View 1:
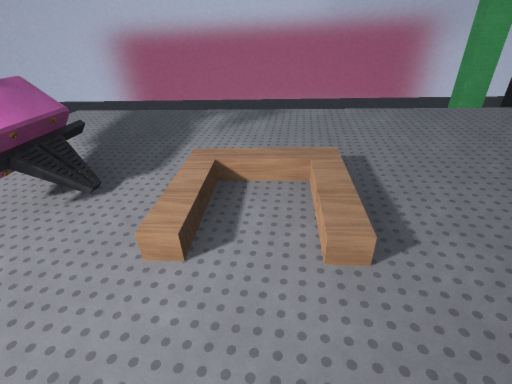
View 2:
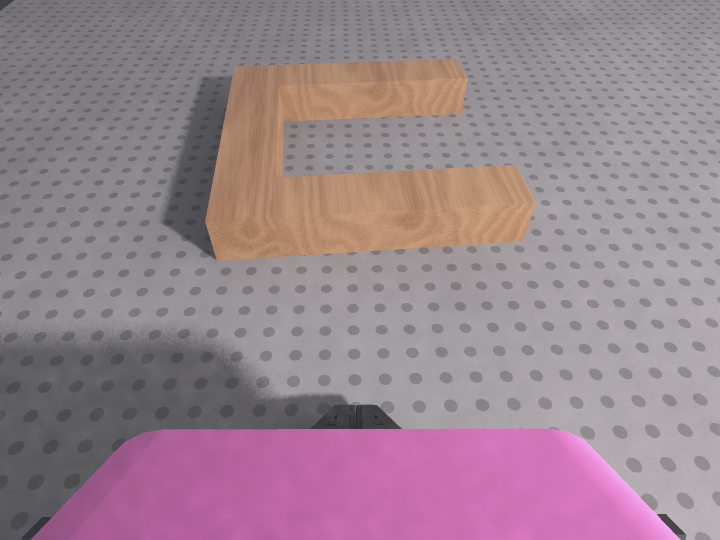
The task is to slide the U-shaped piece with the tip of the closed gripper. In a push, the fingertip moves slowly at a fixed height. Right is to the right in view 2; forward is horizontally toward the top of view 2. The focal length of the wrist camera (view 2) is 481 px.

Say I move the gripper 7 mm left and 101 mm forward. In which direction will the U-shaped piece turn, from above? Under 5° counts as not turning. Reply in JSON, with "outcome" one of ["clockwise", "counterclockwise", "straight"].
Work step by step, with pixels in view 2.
The push goes from (355, 416) to (339, 189).
In view 2, it goes mostly up.
The center of mass is at (333, 142). Projected to the push's height, it's at (333, 150).
The push's line passes through the center of mass.
Pushing up, through the center of mass, slides it with almost no turn.
Answer: {"outcome": "straight"}
